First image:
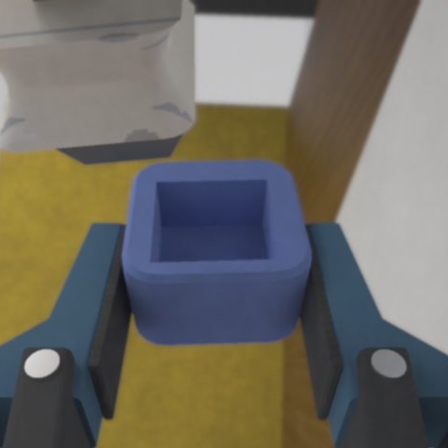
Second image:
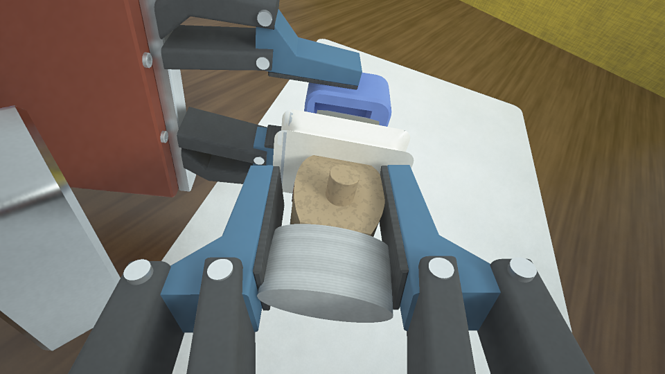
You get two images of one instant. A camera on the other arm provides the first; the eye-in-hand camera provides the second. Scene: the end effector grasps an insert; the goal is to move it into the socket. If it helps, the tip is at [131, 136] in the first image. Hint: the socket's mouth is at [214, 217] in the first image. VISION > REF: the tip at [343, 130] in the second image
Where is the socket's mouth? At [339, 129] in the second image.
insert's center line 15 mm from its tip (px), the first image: [106, 40]
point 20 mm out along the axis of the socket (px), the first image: [214, 118]
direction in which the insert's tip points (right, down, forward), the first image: [0.08, 0.66, 0.74]
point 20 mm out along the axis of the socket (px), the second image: [337, 163]
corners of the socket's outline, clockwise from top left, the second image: [314, 102], [372, 111], [360, 153], [309, 146]
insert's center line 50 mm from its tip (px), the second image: [332, 244]
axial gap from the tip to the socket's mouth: 16.9 mm
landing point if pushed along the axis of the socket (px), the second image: [345, 102]
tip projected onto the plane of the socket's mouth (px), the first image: [142, 218]
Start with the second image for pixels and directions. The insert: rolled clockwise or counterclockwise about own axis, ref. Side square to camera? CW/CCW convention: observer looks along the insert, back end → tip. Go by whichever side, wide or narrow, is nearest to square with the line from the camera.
clockwise
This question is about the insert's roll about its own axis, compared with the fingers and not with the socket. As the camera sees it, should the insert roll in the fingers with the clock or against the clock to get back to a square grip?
against the clock
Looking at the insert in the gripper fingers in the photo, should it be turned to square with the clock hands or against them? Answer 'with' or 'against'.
against
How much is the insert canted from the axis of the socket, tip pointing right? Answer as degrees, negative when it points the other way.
+2
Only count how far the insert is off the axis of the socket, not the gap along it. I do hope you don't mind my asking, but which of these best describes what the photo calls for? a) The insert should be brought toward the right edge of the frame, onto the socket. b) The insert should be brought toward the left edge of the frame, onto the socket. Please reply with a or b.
b
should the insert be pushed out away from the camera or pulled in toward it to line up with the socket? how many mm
pushed out away from the camera, 12.9 mm
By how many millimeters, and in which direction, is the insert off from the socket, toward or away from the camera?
12.9 mm toward the camera
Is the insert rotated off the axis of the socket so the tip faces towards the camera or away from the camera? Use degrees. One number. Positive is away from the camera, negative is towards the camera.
+5
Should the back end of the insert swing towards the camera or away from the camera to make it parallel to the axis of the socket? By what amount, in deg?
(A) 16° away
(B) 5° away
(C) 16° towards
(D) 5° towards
B
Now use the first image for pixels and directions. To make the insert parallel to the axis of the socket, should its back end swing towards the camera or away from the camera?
away
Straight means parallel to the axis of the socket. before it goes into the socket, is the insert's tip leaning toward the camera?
no
